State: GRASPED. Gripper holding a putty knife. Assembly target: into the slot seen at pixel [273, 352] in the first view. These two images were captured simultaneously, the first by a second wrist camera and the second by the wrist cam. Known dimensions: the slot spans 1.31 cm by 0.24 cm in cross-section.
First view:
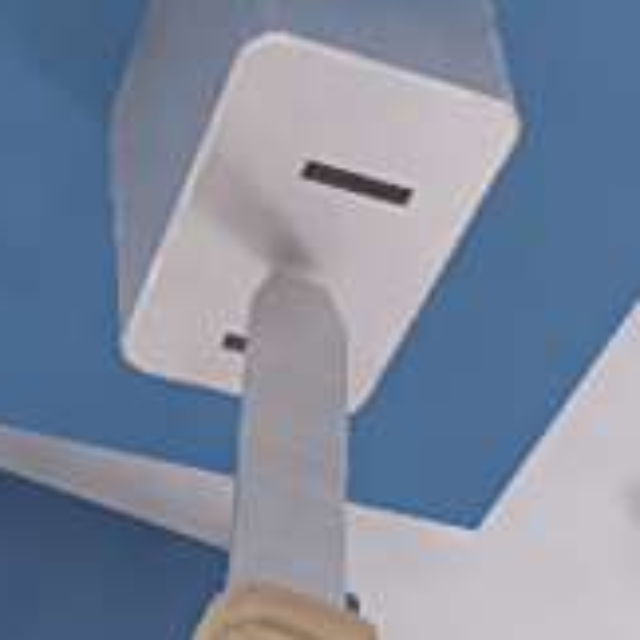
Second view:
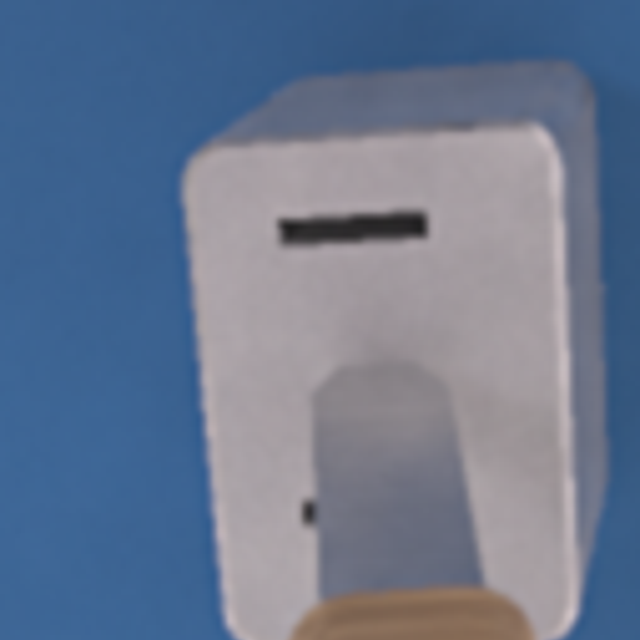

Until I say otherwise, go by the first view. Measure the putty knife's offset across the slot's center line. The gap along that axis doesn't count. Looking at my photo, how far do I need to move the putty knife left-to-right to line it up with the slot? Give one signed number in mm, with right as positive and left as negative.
-4.3 mm
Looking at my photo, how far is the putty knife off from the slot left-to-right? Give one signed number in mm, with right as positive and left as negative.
+4.3 mm
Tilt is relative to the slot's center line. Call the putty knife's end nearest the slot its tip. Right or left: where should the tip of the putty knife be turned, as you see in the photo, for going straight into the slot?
left
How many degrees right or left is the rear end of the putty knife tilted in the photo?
5.3° left.
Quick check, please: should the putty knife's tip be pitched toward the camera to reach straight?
Yes
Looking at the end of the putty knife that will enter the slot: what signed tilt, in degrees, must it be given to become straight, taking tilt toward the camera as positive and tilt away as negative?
10.3°
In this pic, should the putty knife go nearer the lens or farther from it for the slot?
Farther
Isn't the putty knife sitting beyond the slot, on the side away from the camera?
No
